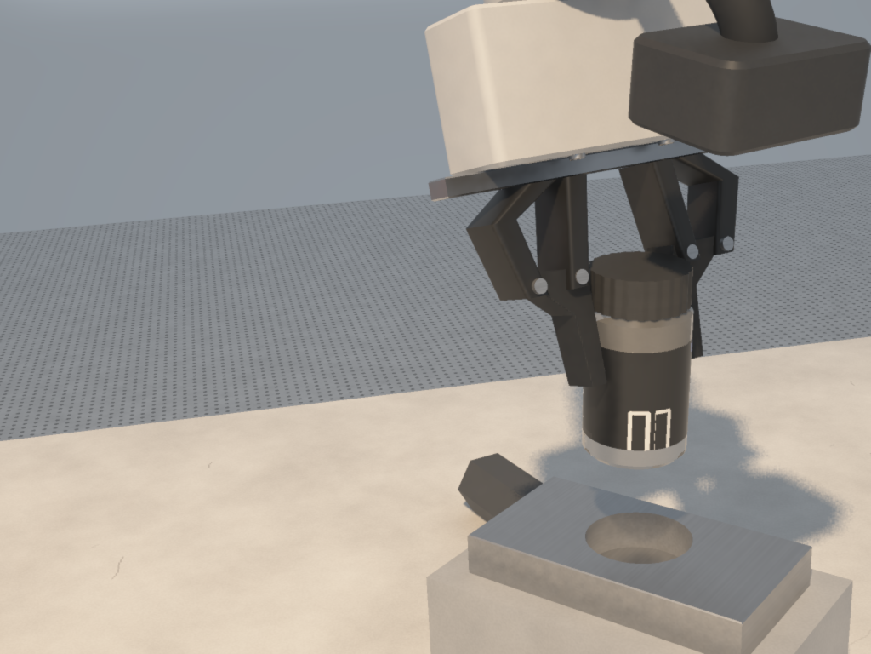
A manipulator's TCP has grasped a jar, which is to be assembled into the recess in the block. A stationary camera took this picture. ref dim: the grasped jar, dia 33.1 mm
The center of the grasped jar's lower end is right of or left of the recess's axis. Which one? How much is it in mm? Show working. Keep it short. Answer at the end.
Bottom at (633, 448), recess at (638, 537)
Gap along the axis ≈ 31.5 mm
Pushed straight in, it lands at (633, 536)
Its miss has a component of 5.1 px left
Scale that way ≈ 3.08 px/mm
Offset = 5.1 / 3.08 = 1.7 mm
=> left, 1.7 mm

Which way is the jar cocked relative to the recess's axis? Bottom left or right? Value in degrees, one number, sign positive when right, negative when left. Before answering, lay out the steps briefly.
Bottom at (633, 448)
50 mm back along its center line: (638, 301)
If it were straight, that would be at (634, 299)
The difference has a component of 4.5 px right
At about 3.3 px/mm, that's 4.5 / 3.3 = 1.4 mm
Its top leans asin(1.4 / 50) = 2° that way, so its bottom points left
=> -2

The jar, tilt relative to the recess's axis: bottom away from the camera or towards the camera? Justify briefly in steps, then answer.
If it were straight, the jar would be seen about 66° from end-on
It's seen about 64° from end-on
Its top leans 66 - 64 = 2° towards the camera, so its bottom points away from the camera
=> away
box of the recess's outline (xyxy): [585, 512, 692, 563]
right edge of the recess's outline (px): (692, 538)
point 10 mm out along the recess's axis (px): (638, 509)
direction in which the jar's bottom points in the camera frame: [0.03, 0.94, 0.34]
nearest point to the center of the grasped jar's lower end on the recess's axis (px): (639, 449)
